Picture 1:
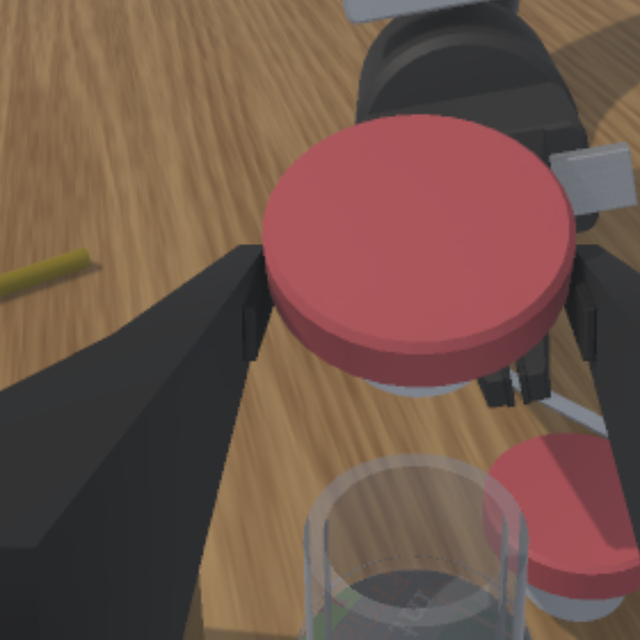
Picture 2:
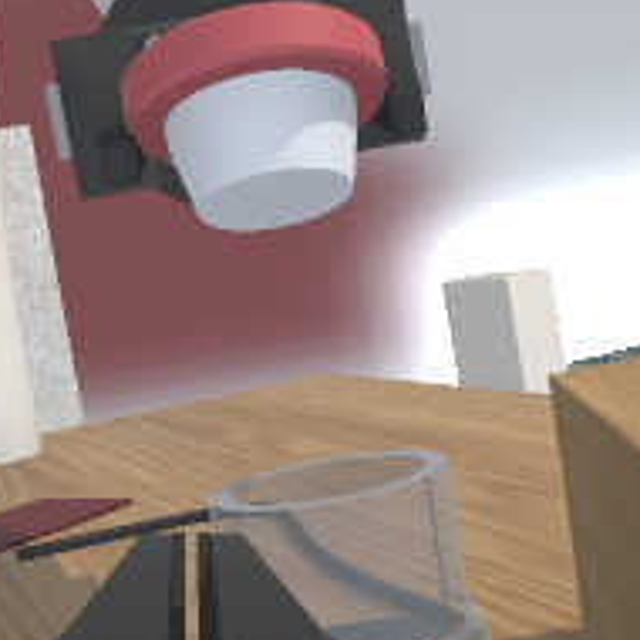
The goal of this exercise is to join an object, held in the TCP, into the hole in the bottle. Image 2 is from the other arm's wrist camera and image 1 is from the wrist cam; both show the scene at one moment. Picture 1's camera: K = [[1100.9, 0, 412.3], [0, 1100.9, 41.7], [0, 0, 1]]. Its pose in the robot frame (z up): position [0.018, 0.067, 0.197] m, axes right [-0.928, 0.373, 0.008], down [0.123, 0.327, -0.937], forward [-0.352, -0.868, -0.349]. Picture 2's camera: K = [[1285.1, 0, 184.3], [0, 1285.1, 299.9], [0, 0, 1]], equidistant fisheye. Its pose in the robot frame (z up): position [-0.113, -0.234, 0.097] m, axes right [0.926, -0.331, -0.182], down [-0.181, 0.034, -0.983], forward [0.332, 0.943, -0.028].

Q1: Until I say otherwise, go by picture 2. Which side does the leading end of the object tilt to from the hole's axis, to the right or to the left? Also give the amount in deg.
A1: 0 degrees

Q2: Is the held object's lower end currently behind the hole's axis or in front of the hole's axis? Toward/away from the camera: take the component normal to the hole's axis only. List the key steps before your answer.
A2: Picture 2: leading end at [276, 200], hole at [327, 478]
Picture 1: leading end at [418, 324], hole at [416, 531]
Let g be the gap along the axis, d the offset away from picture 2's camera, and s the offset to the right in picture 2
s ≈ -0.1 mm
In picture 2 it looks 42.2 mm out along the axis: 0.98 g + 0.18 d = 42.2
In picture 1 it looks 27.2 mm out along the axis: 0.71 g - 0.7 d + 0.02 s = 27.2
Solving: g = 42.3 mm, d = 4.1 mm
So: Behind

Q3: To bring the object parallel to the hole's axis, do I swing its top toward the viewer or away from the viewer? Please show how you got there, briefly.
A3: If it were straight, the object would be seen about 92° from end-on
It's seen about 111° from end-on
Its top leans 111 - 92 = 19° away from the viewer, so its leading end points toward the viewer
So: Toward

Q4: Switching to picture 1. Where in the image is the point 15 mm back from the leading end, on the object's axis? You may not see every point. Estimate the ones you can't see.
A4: [419, 256]

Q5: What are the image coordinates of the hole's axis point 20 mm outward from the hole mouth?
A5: [417, 430]

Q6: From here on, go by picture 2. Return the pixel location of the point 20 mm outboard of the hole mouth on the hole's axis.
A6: [304, 347]

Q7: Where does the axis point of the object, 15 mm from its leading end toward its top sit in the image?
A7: [259, 111]

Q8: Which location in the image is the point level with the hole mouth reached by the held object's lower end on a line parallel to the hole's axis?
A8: [325, 474]

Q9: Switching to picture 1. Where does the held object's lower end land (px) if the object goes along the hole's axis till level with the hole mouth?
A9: [416, 551]
